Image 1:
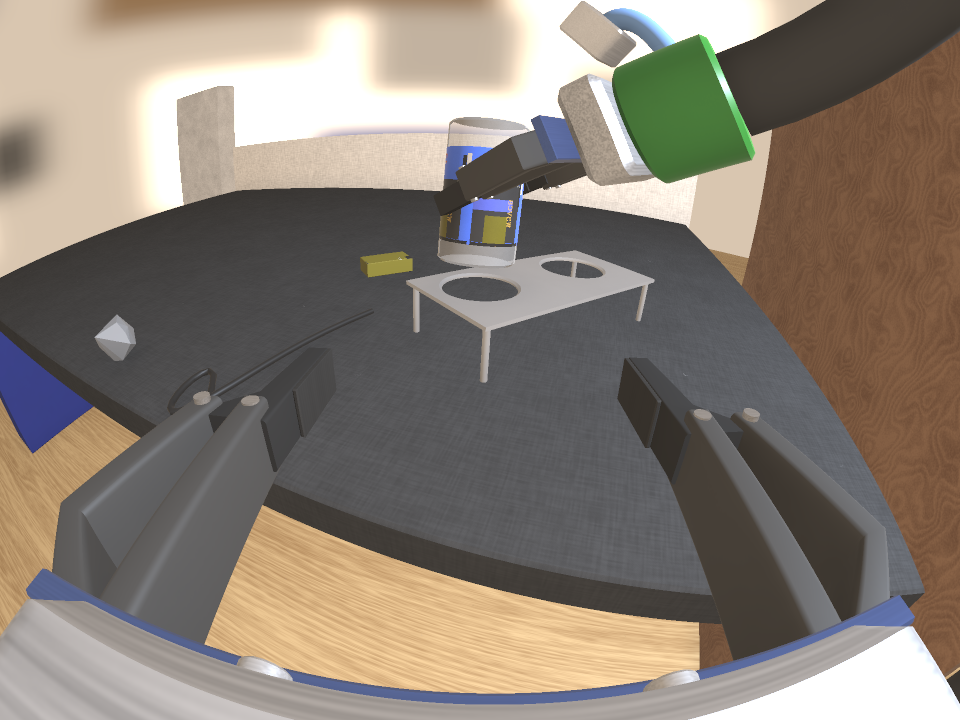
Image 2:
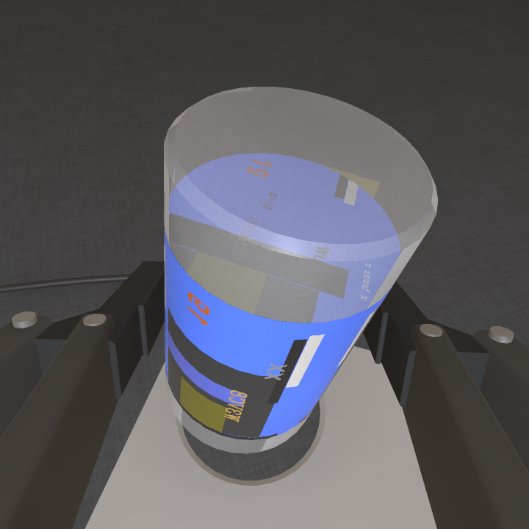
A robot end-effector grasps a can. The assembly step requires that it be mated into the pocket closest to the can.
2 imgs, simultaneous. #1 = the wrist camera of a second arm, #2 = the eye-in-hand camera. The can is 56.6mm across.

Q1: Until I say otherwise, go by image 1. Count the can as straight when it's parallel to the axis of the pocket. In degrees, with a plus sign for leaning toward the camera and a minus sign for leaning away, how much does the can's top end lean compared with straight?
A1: -7°

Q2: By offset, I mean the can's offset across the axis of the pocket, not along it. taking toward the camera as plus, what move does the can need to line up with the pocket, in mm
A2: -2.3 mm

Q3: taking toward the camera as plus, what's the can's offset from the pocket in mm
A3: +2.3 mm

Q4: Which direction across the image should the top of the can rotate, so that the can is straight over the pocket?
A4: Left

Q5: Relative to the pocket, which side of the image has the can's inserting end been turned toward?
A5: Left

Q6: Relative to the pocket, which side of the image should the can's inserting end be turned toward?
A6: Right

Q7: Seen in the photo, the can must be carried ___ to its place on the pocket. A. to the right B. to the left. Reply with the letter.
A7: A

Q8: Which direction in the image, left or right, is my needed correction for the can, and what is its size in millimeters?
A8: Right, 4.1 mm

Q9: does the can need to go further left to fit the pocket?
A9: no
